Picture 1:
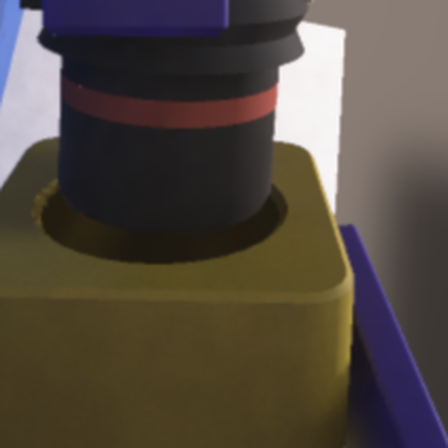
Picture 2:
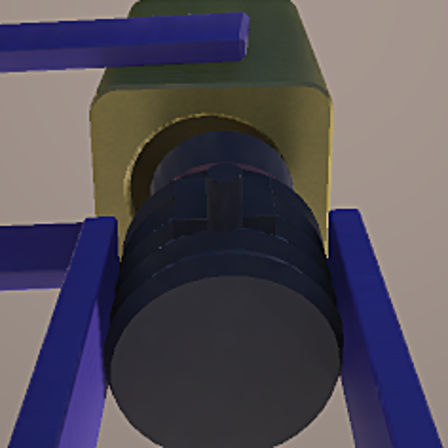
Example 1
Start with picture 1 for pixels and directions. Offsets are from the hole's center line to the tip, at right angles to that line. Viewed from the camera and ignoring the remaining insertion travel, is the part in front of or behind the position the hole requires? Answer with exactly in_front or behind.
behind

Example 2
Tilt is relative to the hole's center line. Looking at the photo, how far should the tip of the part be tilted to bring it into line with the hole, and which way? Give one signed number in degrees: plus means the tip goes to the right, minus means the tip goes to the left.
2.1°

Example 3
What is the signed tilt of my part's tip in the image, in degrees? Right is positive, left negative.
-2.1°

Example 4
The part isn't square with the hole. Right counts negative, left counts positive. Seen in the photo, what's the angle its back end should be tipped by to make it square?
2.1°
